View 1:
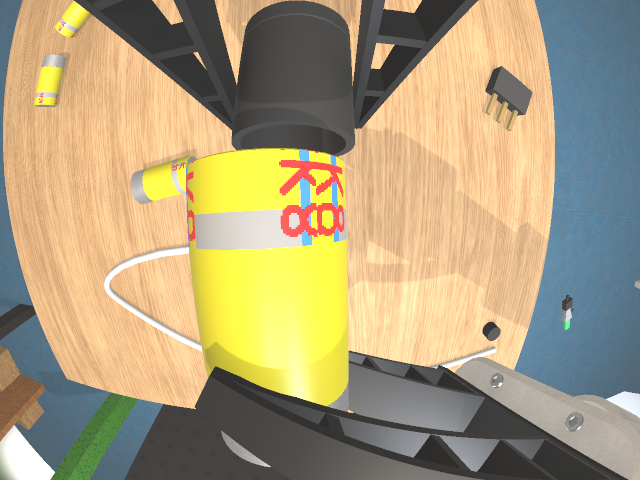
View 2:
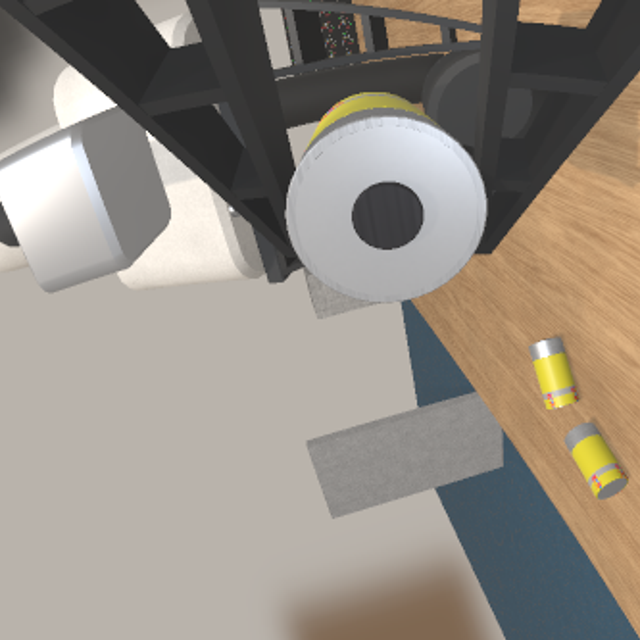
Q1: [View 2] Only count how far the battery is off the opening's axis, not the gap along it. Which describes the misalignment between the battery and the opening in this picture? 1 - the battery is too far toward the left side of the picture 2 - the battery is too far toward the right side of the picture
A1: 1
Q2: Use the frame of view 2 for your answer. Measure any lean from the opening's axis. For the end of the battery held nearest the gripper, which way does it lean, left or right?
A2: right
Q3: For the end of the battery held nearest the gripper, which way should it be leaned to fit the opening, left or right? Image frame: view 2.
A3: left
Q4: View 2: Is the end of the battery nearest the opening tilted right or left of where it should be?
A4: left
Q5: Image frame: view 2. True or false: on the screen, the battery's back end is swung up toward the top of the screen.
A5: True
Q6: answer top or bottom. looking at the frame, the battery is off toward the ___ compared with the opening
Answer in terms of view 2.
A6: bottom
